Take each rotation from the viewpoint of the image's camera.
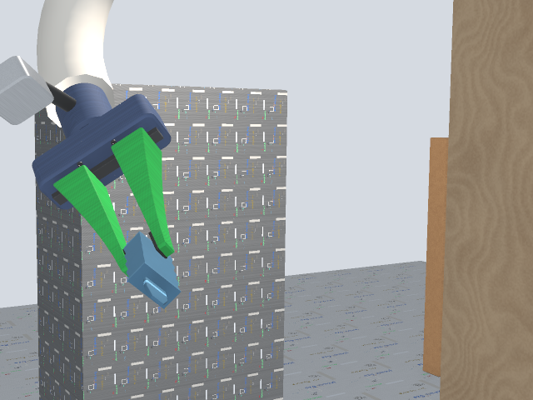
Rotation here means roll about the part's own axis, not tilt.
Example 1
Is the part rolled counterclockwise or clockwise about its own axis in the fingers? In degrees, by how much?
counterclockwise, 13.4 degrees
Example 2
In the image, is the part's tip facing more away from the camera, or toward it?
toward
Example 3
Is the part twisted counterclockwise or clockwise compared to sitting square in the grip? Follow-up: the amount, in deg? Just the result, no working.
counterclockwise, 13.4 degrees
